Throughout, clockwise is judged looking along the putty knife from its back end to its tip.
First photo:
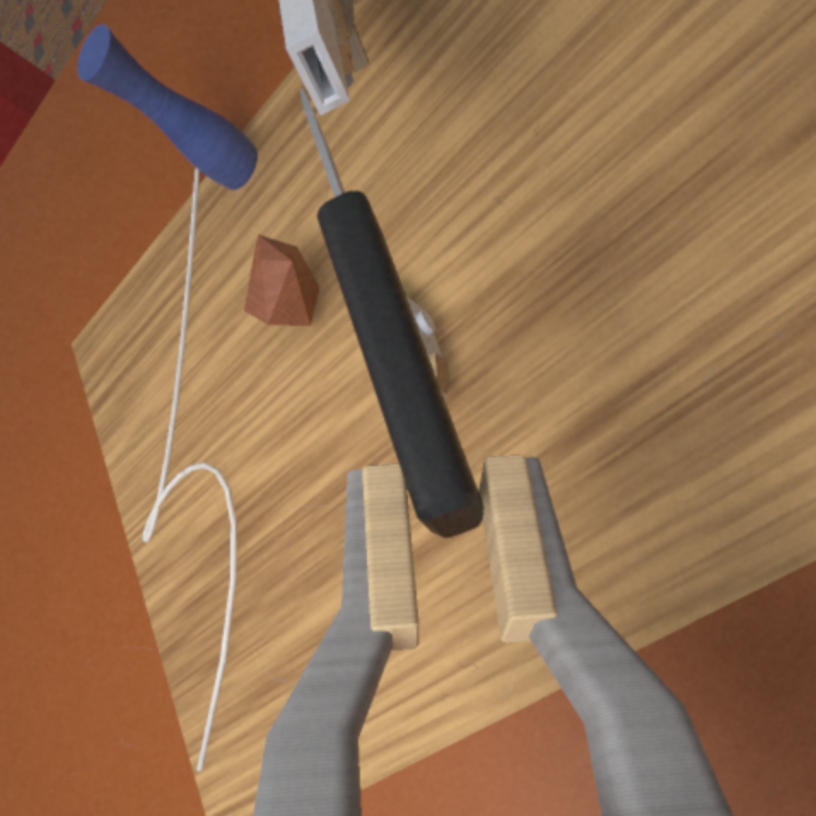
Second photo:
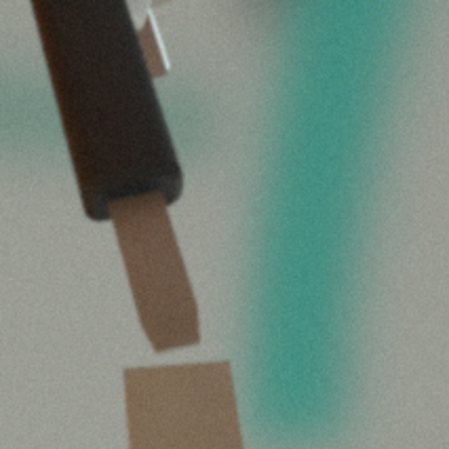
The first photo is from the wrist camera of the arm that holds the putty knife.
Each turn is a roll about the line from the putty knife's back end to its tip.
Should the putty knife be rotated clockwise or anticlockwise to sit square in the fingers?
Clockwise
